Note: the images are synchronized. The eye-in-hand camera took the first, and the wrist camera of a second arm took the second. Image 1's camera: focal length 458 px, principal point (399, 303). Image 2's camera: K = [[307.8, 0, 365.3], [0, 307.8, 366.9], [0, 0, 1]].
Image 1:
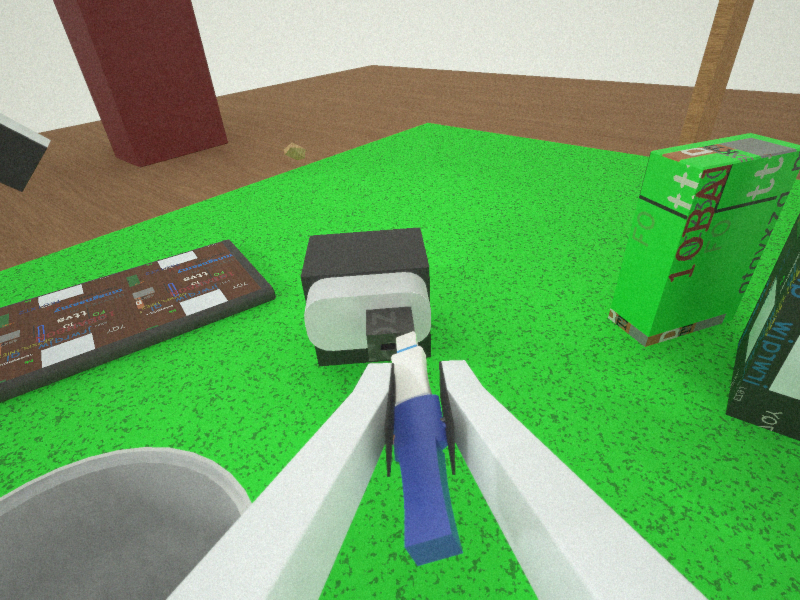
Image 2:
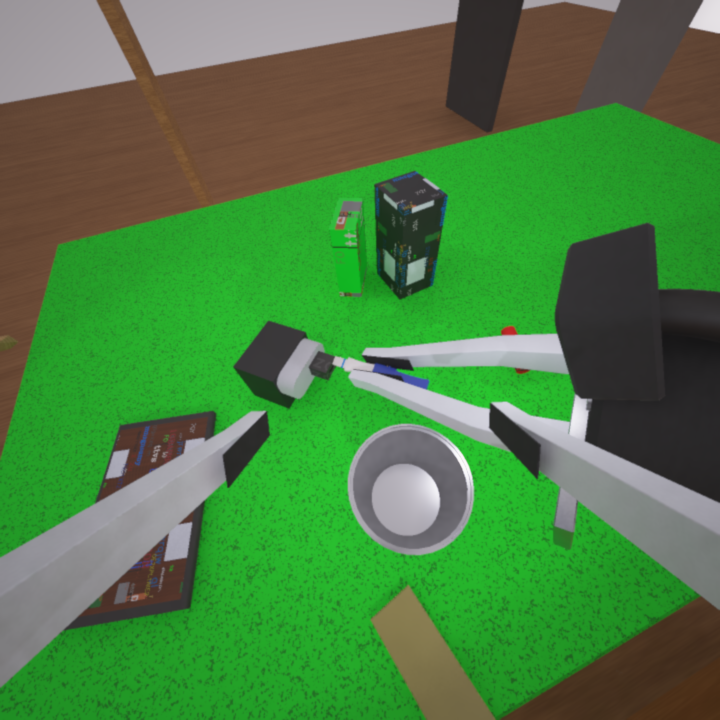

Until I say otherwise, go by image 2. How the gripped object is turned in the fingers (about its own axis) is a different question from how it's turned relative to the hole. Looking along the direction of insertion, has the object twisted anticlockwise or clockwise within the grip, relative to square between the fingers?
anticlockwise
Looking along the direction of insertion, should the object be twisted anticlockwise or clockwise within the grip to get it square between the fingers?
clockwise
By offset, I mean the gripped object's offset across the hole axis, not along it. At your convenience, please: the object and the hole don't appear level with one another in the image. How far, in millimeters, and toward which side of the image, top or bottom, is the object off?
Toward the top, 5.9 mm
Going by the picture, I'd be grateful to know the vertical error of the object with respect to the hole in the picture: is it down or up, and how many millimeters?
Up, 5.9 mm
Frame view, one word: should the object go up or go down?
down
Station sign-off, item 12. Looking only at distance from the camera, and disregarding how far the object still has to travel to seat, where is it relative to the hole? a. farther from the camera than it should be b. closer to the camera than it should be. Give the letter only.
b
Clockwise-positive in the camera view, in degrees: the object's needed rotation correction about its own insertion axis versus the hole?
18.5°
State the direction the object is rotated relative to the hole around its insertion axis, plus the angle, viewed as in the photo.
counterclockwise, 18.5°
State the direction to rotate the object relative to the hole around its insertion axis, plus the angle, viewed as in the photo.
clockwise, 18.5°
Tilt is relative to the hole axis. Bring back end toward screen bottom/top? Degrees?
Toward screen bottom, 1.7°
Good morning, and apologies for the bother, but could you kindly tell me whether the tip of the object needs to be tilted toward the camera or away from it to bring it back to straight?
Toward
